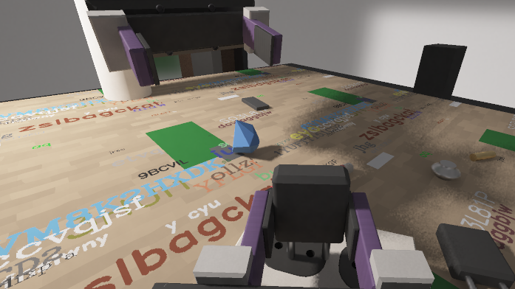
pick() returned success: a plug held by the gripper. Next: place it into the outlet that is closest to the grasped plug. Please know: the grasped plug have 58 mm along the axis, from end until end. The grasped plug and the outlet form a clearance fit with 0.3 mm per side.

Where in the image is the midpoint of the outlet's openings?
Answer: (294, 249)

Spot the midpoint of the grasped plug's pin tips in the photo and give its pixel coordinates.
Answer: (308, 256)

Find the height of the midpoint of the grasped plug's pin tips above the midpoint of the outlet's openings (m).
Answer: 0.0005 m

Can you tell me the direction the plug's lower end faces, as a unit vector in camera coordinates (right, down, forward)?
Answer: [0.00, 0.89, 0.46]

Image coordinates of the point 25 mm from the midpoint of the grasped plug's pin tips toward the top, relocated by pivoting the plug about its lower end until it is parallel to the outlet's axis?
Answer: (310, 223)

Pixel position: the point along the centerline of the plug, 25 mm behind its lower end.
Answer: (309, 224)

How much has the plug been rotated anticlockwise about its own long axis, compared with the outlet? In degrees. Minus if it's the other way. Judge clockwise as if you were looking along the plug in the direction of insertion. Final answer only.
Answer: 13.1

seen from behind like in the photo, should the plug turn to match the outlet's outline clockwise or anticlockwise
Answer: clockwise

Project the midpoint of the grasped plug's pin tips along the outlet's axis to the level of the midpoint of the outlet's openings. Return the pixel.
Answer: (308, 257)

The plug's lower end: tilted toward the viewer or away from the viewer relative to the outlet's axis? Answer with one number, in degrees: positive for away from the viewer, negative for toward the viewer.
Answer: 1.1

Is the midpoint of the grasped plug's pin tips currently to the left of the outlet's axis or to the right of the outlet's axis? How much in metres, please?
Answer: right, 0.0081 m

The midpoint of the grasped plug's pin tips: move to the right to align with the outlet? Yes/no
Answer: no

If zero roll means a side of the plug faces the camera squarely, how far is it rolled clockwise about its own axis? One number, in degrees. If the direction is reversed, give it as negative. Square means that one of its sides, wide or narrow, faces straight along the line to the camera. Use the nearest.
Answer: -1.8

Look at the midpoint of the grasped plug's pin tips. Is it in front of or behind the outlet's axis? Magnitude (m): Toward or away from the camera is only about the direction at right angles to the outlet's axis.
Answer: in front, 0.0045 m

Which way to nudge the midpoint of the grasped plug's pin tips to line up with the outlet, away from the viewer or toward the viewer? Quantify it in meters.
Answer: away, 0.0045 m

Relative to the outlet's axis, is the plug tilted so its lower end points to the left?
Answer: no
